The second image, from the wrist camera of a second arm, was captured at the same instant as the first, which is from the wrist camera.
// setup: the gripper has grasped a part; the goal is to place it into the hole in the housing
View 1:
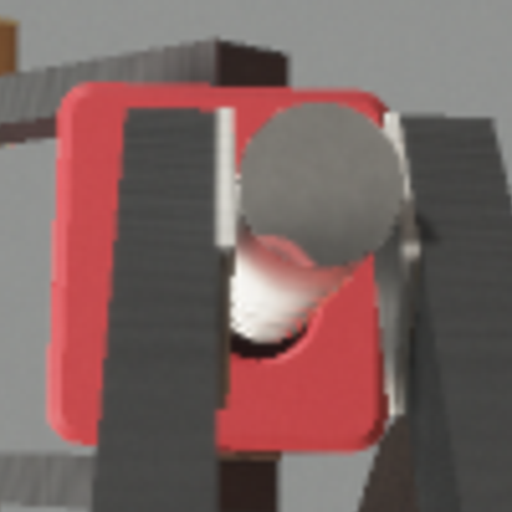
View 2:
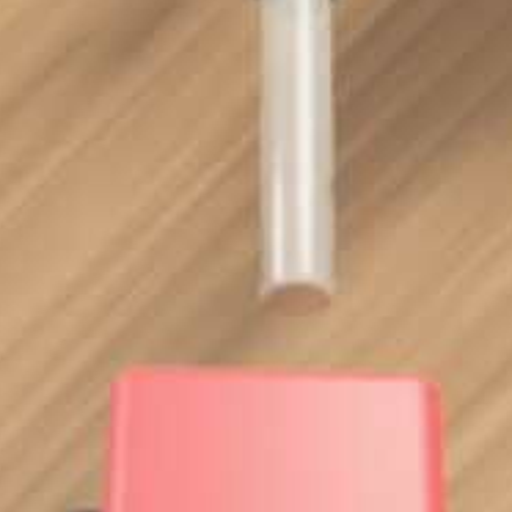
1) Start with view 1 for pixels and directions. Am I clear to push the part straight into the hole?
Yes. It's lined up and straight, so guide it straight in.
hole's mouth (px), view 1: [258, 301]
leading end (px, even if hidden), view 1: [266, 289]
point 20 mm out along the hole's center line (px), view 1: [267, 284]
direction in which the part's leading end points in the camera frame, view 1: [-0.01, 0.17, 0.99]
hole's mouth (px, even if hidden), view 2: [294, 443]
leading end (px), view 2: [297, 300]
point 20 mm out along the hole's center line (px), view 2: [294, 293]
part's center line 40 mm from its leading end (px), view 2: [296, 38]
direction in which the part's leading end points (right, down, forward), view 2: [-0.02, 0.94, -0.34]
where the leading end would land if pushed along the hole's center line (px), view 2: [297, 443]
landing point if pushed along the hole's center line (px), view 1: [258, 304]
